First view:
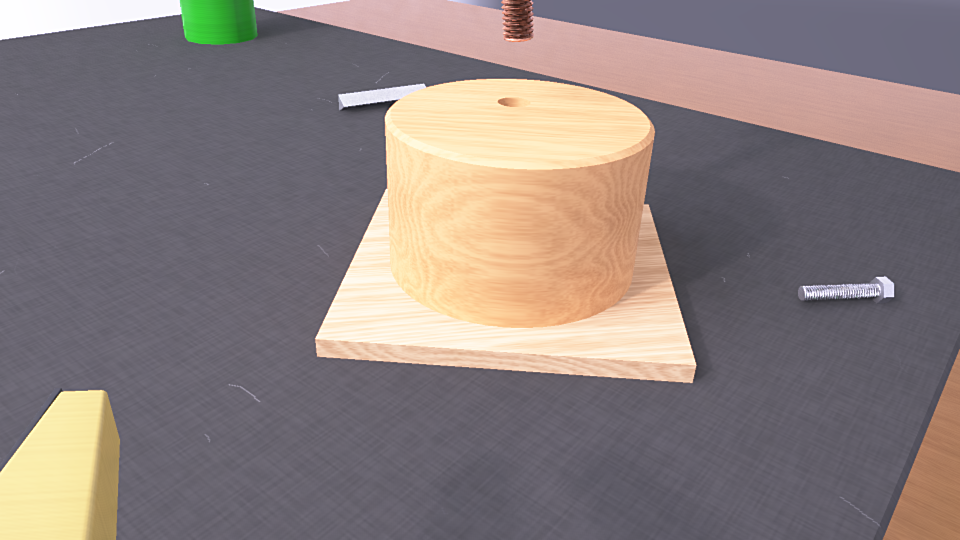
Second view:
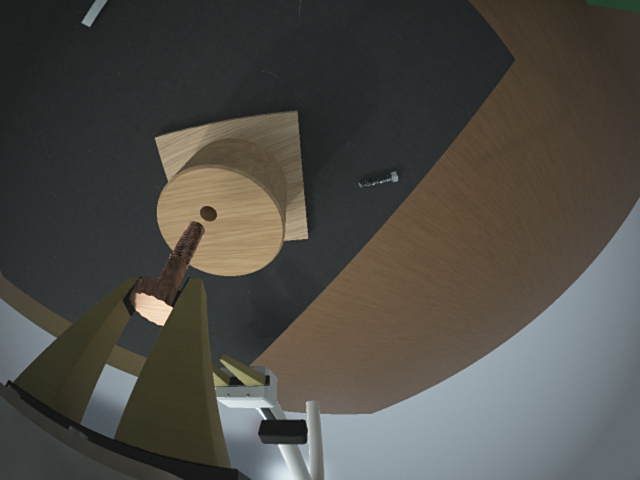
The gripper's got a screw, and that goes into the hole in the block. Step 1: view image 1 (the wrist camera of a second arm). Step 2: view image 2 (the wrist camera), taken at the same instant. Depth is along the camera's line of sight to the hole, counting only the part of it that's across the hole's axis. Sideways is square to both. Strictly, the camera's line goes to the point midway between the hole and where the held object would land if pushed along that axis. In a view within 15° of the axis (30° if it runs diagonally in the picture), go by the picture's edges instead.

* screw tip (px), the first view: (518, 38)
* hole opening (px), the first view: (514, 102)
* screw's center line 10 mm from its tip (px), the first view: (517, 10)
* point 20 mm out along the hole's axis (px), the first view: (516, 50)
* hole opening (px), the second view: (208, 213)
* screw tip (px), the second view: (196, 228)
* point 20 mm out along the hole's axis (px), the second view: (200, 231)
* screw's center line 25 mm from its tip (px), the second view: (181, 257)
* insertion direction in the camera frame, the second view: [-0.09, -0.62, 0.78]
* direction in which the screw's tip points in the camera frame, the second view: [0.00, -0.66, 0.75]
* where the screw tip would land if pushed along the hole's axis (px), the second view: (206, 208)
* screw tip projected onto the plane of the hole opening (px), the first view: (515, 98)
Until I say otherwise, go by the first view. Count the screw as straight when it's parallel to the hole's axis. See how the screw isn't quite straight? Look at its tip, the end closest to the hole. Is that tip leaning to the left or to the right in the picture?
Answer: Right
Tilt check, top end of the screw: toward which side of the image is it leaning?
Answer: Left
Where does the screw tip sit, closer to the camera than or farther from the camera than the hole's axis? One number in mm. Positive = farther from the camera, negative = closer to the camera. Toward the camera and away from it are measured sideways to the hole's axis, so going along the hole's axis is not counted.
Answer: 4.6
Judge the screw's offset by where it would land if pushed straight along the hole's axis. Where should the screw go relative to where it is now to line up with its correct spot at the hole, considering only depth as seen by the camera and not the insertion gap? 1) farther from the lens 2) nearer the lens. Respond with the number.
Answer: 2
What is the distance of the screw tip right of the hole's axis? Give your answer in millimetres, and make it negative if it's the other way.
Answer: 0.4
